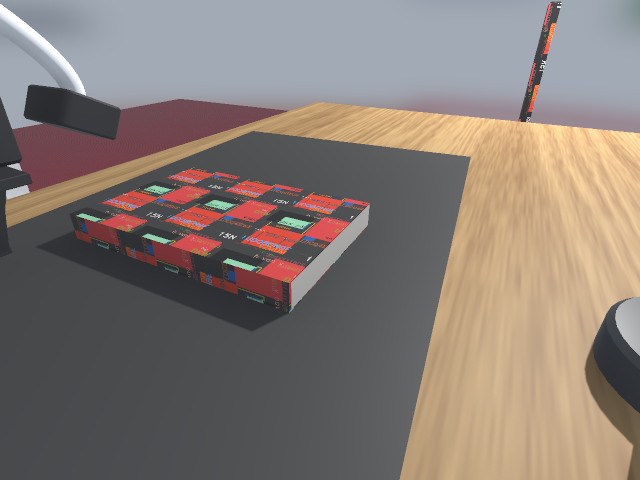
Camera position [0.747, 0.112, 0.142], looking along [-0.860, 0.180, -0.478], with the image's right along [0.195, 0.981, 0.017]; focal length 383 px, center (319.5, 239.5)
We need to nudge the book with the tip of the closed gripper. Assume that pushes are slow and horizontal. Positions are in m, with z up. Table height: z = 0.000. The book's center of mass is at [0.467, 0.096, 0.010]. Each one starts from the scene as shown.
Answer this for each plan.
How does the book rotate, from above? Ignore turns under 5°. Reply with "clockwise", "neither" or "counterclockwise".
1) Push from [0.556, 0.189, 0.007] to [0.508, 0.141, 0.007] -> neither
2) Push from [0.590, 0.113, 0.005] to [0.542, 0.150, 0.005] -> counterclockwise
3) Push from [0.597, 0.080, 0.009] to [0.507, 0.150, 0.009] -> counterclockwise
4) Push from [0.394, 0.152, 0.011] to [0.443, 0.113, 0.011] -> neither
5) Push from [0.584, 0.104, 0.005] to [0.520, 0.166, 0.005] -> counterclockwise
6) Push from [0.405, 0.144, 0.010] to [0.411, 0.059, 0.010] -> counterclockwise
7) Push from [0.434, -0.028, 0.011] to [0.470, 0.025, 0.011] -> counterclockwise
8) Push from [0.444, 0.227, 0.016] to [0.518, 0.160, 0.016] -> clockwise
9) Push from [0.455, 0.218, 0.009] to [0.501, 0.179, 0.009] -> clockwise
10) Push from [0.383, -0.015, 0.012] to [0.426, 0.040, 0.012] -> neither
